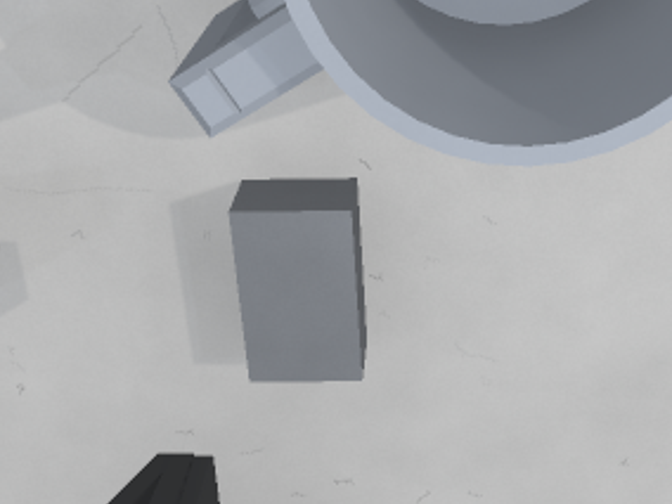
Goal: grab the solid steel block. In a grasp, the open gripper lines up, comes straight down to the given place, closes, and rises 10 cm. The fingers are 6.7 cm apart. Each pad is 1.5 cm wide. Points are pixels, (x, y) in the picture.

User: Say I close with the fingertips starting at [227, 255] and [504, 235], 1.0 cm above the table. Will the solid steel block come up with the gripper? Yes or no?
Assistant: Yes
